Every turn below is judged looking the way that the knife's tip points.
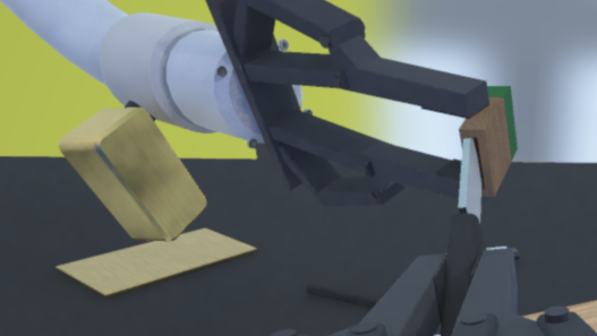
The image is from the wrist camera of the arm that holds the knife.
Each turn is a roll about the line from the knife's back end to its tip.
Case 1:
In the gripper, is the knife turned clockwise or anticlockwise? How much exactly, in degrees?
2 degrees anticlockwise
